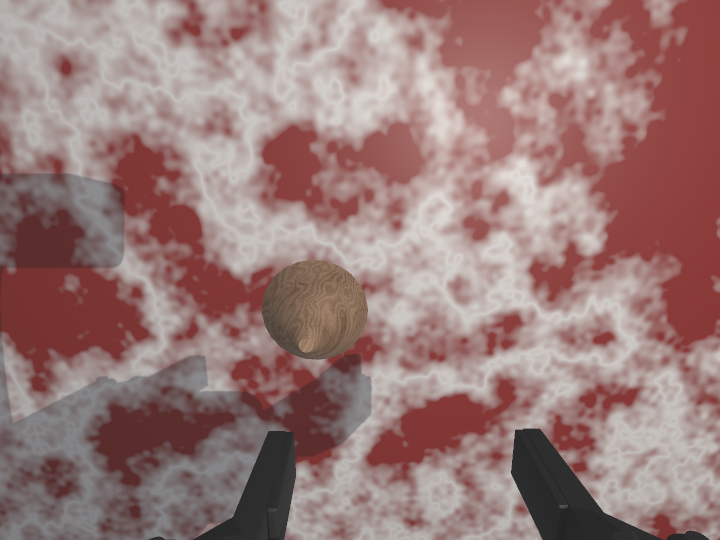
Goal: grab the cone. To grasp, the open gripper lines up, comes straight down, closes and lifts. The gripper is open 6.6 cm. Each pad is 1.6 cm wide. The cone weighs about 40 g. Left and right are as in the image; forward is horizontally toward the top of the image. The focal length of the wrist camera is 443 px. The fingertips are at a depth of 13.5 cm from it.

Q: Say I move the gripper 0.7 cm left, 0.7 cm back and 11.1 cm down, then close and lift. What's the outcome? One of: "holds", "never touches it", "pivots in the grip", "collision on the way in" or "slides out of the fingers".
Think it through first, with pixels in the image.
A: Open fingertips: [310, 331] and [430, 330]
Their height above the table: 3.6 cm
Way in: a finger hits the cone at [305, 338].
Answer: collision on the way in

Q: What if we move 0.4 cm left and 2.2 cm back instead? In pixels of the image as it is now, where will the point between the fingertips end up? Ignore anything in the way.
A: [388, 513]

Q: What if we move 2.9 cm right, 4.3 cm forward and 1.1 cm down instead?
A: [500, 307]

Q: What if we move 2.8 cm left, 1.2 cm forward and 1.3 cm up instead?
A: [303, 444]
